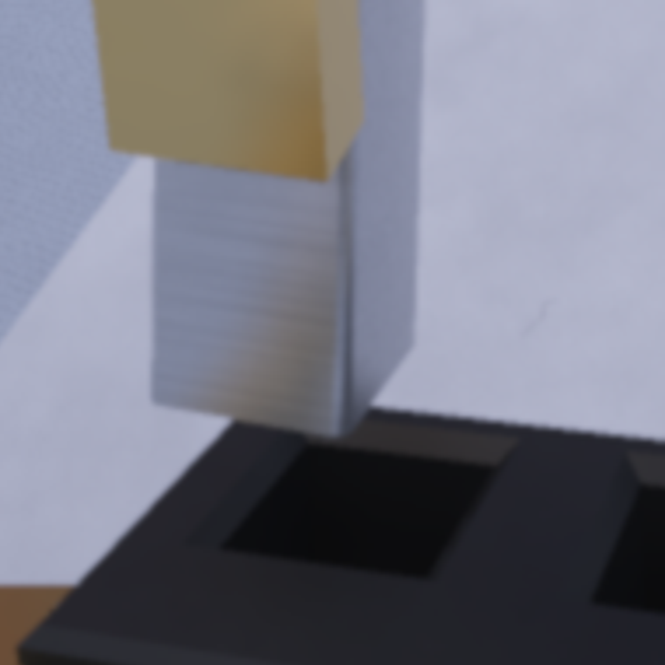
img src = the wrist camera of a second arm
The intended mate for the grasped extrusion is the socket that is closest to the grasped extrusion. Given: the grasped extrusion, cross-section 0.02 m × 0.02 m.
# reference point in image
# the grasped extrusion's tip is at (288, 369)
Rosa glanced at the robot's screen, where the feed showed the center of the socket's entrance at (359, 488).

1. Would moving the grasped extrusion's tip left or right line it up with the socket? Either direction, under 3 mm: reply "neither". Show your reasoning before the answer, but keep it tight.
Tip at (288, 369), socket at (359, 488)
Gap along the axis ≈ 10.9 mm
Pushed straight in, it lands at (293, 476)
Its miss has a component of 65.9 px left
Scale that way ≈ 10.43 px/mm
Offset = 65.9 / 10.43 = 6.3 mm
=> right

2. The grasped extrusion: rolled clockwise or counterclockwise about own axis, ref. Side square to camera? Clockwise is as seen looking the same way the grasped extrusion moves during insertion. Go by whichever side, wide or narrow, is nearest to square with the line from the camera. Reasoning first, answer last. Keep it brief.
Across its tip, its midline runs from (194, 354) to (384, 385)
Square to the camera, that would run from (183, 373) to (391, 365)
So it's rolled about 23° clockwise
=> clockwise

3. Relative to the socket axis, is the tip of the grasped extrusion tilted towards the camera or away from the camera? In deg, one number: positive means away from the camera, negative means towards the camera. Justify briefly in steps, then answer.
Tip at (288, 369)
10 mm back along its center line: (290, 272)
If it were straight, that would be at (283, 271)
The difference has a component of 1.3 px towards the camera
At about 4.16 px/mm, that's 1.3 / 4.16 = 0.3 mm
Its rear end leans asin(0.3 / 10) = 2° that way, so its tip points away from the camera
=> 2

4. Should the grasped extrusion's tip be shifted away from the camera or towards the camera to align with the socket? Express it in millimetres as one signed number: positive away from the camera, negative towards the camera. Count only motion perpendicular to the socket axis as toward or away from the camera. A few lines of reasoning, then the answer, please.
Tip at (288, 369), socket at (359, 488)
Gap along the axis ≈ 10.9 mm
Pushed straight in, it lands at (293, 476)
Its miss has a component of 20.4 px away from the camera
Scale that way ≈ 5.44 px/mm
Offset = 20.4 / 5.44 = 3.7 mm
=> -3.7

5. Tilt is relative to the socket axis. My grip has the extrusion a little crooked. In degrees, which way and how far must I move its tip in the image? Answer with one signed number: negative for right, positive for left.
-4°

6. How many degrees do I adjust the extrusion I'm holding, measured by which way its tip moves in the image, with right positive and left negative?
4°

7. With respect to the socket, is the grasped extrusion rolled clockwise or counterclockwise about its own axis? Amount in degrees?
2° counterclockwise
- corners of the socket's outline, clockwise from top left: (307, 423), (495, 446), (421, 565), (211, 534)
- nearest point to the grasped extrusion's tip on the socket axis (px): (355, 380)
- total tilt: 4°
